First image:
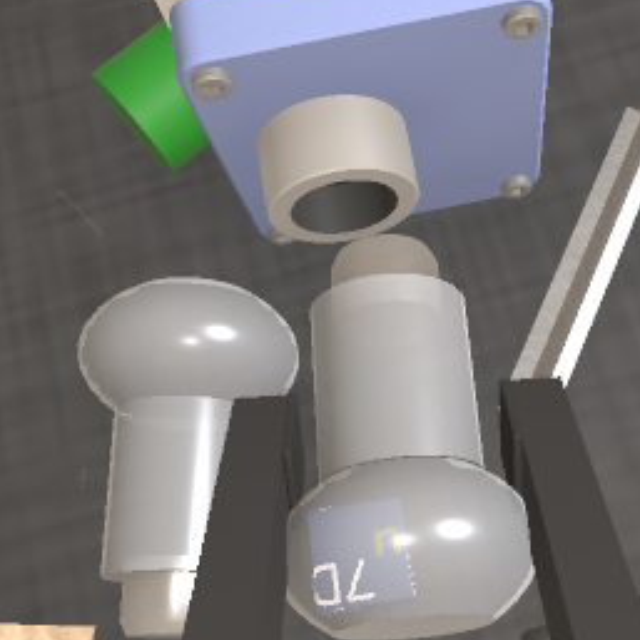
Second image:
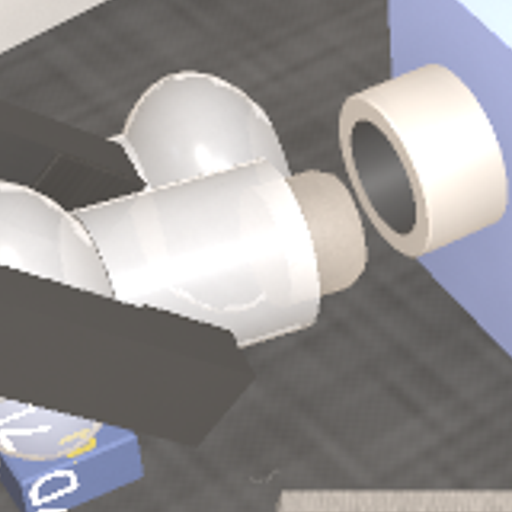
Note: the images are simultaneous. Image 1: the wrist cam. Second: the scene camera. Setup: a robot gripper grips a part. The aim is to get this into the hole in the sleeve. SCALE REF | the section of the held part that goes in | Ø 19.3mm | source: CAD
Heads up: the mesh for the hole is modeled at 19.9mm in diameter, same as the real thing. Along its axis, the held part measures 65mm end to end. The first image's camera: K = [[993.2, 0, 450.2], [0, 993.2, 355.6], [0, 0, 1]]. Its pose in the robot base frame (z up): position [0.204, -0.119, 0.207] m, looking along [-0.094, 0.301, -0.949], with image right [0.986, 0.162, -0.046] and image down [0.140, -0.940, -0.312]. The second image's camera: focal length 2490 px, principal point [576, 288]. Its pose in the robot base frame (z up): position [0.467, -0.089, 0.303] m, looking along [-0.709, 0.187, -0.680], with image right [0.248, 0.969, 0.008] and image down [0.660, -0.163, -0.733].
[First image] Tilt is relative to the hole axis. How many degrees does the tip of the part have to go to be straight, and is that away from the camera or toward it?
4°, toward the camera

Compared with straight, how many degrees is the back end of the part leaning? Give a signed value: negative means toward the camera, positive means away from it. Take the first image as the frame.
-4°

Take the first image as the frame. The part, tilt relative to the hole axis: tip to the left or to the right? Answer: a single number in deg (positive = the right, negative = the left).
5

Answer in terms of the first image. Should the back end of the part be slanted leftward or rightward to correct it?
It should be slanted rightward.

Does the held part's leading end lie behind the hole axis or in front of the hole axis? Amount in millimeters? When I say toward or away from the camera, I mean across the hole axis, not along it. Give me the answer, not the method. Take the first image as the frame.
1 mm behind
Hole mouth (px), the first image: [344, 208]
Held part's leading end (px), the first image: [383, 257]
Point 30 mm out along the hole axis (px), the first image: [372, 361]
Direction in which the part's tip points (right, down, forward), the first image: [-0.10, -0.92, 0.38]
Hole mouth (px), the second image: [383, 177]
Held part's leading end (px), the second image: [342, 225]
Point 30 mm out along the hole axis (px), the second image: [218, 248]
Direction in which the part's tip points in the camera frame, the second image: [0.87, -0.28, 0.42]
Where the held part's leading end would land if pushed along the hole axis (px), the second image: [400, 200]
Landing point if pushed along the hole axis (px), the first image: [373, 205]
